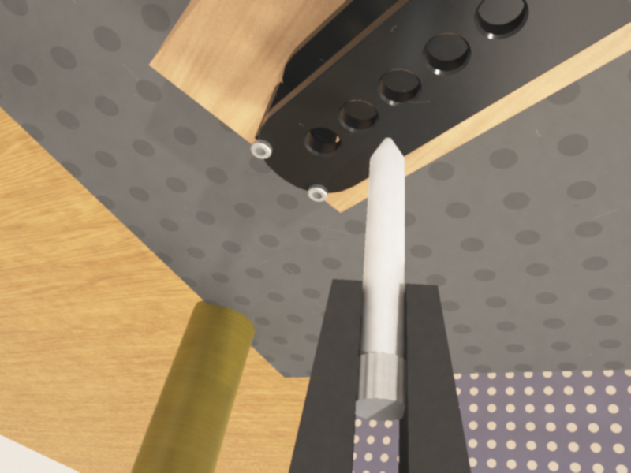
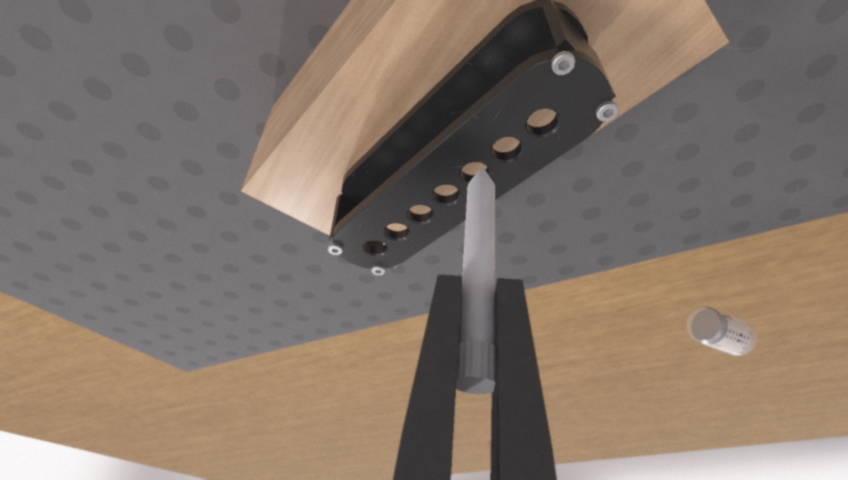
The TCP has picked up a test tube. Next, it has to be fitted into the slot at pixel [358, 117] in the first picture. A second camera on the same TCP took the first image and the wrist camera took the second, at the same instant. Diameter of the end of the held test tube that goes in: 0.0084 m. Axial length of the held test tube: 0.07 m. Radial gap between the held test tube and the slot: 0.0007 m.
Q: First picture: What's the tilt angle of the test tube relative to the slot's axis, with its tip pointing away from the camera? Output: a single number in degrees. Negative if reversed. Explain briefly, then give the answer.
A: If it were straight, the test tube would be seen about 42° from end-on
It's seen about 41° from end-on
Its back end leans 42 - 41 = 1° closer to the camera, so its tip points farther from the camera
So: 1
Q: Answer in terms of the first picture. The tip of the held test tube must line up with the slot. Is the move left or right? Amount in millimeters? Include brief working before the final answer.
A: Tip at [387, 140], slot at [358, 117]
Gap along the axis ≈ 8.9 mm
Pushed straight in, it lands at [391, 118]
Its miss has a component of 33.1 px right
Scale that way ≈ 3.78 px/mm
Offset = 33.1 / 3.78 = 8.8 mm
So: 8.8 mm left
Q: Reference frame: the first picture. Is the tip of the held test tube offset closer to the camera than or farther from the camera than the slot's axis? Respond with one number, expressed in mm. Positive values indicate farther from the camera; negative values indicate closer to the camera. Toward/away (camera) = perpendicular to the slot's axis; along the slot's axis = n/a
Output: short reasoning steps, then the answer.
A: The first picture: tip at [387, 140], slot at [358, 117]
The second picture: tip at [481, 170], slot at [506, 150]
Let g be the gap along the axis, d the offset away from the first picture's camera, and s the offset to the right in the first picture
s ≈ 8.7 mm
In the first picture it looks 4.1 mm out along the axis: 0.64 g + 0.77 d - 0.04 s = 4.1
In the second picture it looks 4.7 mm out along the axis: 0.65 g - 0.71 d - 0.26 s = 4.7
Solving: g = 8.9 mm, d = -1.6 mm
So: -1.6
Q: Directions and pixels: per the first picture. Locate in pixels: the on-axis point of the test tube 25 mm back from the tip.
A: [385, 215]
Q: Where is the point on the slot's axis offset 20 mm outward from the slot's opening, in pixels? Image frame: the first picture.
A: [346, 169]
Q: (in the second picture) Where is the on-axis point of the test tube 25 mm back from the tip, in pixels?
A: [479, 230]
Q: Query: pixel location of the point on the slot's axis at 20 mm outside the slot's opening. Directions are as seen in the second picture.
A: [514, 193]
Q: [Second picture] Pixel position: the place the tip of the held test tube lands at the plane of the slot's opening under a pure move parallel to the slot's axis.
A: [479, 152]
